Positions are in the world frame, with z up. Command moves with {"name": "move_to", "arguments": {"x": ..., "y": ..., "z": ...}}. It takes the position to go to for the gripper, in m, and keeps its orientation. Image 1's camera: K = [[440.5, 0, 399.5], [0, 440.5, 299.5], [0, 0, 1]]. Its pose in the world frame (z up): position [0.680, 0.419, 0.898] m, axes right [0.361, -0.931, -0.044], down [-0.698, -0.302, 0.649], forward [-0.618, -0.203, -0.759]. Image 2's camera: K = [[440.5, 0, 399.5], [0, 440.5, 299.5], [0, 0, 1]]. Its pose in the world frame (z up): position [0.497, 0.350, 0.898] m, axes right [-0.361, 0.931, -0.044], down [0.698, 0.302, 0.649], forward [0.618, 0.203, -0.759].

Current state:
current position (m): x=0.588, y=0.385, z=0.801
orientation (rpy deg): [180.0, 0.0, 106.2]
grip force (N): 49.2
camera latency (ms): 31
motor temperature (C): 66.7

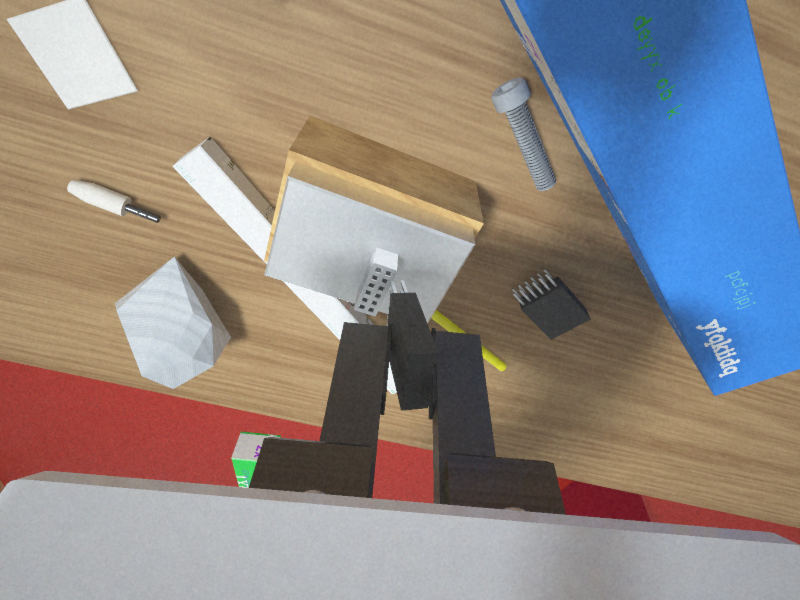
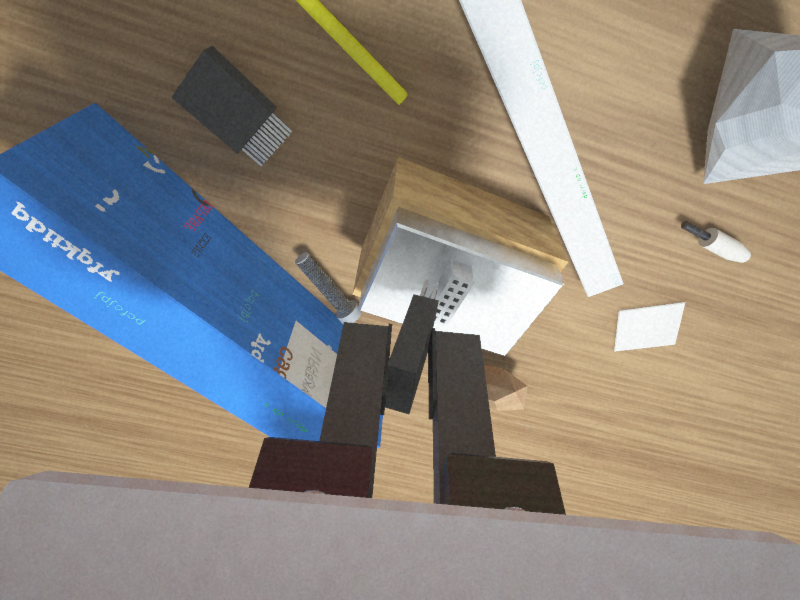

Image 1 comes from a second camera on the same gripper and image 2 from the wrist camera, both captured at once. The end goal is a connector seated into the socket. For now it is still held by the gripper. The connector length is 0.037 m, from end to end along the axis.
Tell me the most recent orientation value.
[180.0, 0.0, 106.2]

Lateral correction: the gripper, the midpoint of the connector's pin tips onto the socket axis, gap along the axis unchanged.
{"name": "move_to", "arguments": {"x": 0.588, "y": 0.393, "z": 0.801}}

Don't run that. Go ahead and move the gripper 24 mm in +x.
{"name": "move_to", "arguments": {"x": 0.612, "y": 0.385, "z": 0.801}}
